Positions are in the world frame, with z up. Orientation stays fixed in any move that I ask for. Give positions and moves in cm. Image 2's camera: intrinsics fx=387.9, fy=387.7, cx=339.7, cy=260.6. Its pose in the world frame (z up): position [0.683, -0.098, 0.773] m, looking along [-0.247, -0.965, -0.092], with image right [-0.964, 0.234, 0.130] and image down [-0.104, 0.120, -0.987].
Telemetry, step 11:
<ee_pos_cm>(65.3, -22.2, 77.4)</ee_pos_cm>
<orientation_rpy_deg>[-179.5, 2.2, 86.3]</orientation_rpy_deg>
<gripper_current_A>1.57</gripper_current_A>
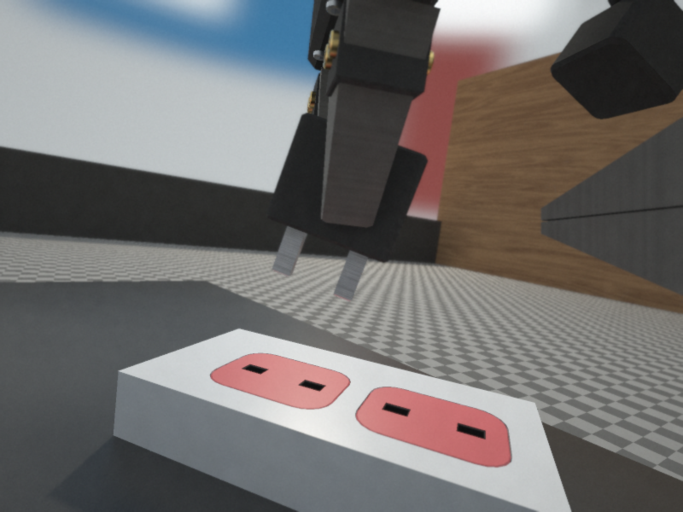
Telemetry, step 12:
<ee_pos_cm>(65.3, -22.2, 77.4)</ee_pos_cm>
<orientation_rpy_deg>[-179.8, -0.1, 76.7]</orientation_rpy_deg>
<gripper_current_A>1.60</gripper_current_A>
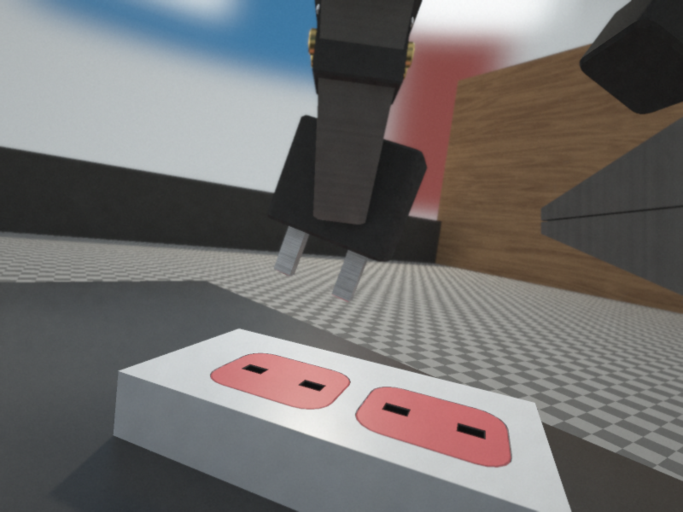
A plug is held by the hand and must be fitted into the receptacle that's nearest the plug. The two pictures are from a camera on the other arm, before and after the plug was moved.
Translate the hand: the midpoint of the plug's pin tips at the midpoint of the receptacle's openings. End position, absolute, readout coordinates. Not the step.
(65.9, -22.3, 74.1)
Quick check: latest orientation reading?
[-179.8, -0.1, 76.7]
